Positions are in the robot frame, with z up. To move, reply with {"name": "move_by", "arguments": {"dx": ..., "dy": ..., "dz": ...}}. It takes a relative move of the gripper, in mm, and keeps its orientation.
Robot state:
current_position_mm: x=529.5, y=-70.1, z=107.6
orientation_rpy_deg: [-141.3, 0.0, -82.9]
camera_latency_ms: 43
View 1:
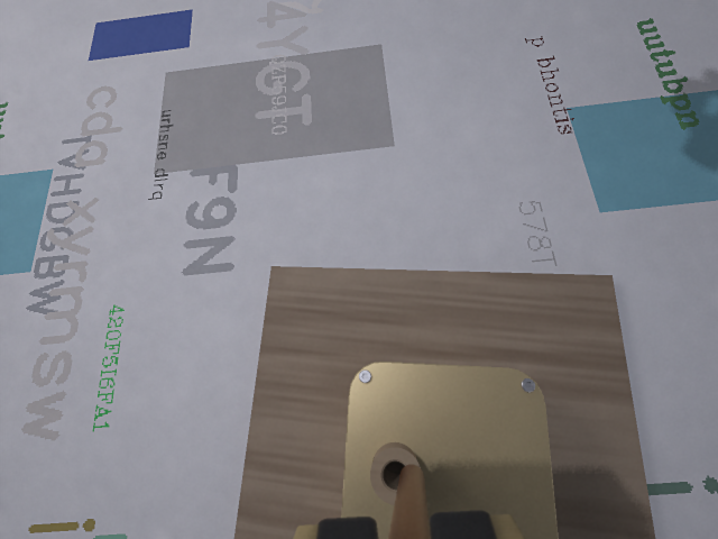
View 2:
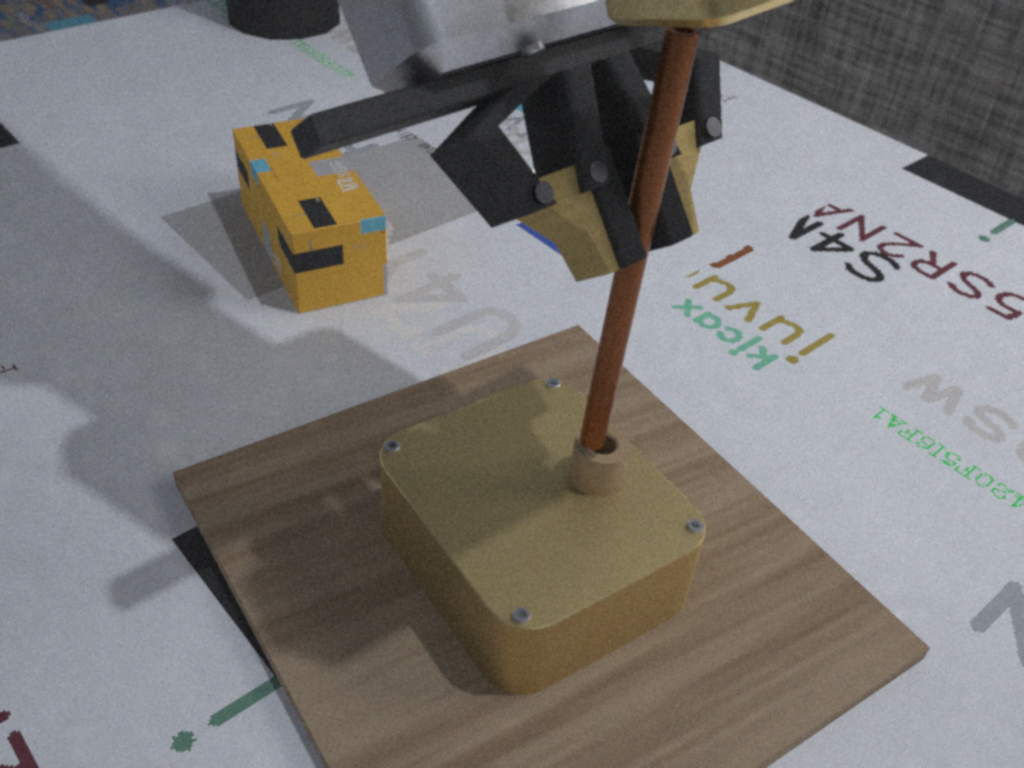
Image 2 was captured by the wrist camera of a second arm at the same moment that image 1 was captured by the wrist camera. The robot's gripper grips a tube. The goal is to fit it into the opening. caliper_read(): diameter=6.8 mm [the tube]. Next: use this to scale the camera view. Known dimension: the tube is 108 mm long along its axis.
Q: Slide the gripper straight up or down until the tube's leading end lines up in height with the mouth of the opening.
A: {"name": "move_by", "arguments": {"dx": 0.0, "dy": 0.0, "dz": -3.4}}
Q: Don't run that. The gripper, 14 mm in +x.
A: {"name": "move_by", "arguments": {"dx": 14.0, "dy": 0.0, "dz": 0.0}}
